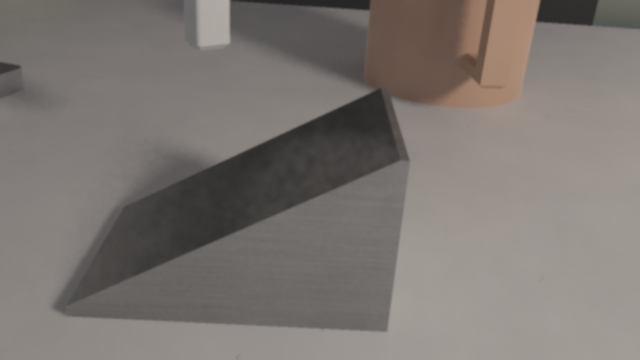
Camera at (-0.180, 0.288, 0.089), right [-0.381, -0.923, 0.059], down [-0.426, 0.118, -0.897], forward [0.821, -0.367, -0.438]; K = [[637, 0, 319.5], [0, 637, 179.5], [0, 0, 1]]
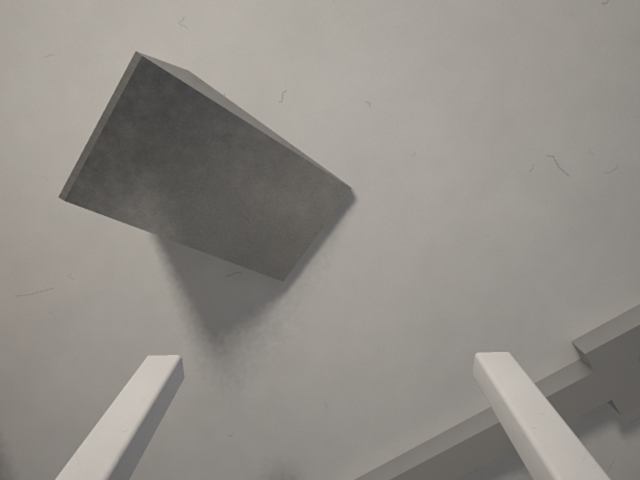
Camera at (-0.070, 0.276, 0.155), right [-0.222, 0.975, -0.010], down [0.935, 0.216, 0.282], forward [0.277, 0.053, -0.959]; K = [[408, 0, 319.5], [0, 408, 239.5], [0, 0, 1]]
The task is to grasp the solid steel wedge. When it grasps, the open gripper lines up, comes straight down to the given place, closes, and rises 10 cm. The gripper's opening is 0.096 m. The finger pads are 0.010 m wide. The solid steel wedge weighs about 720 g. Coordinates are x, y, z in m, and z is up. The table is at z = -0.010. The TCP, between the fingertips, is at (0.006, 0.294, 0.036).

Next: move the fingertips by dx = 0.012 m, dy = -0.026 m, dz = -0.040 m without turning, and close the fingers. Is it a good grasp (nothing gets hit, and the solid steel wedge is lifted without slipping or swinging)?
No.

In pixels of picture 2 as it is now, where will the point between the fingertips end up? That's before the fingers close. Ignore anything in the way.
(263, 321)
